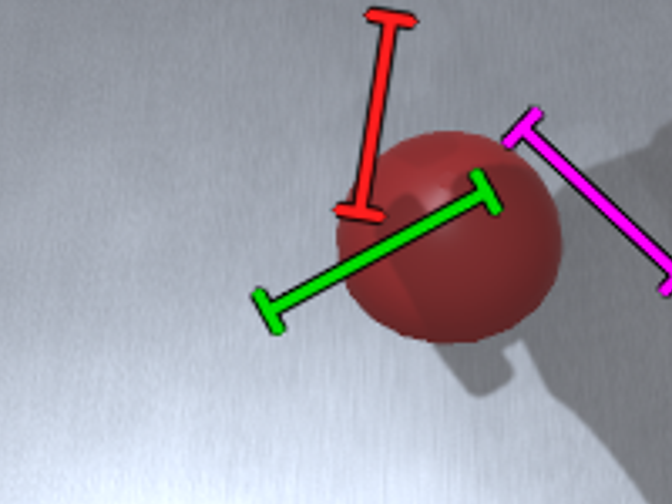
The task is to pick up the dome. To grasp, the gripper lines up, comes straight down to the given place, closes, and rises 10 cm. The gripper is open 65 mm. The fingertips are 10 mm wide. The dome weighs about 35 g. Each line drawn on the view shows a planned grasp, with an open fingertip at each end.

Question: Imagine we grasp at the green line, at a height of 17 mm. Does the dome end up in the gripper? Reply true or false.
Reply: false
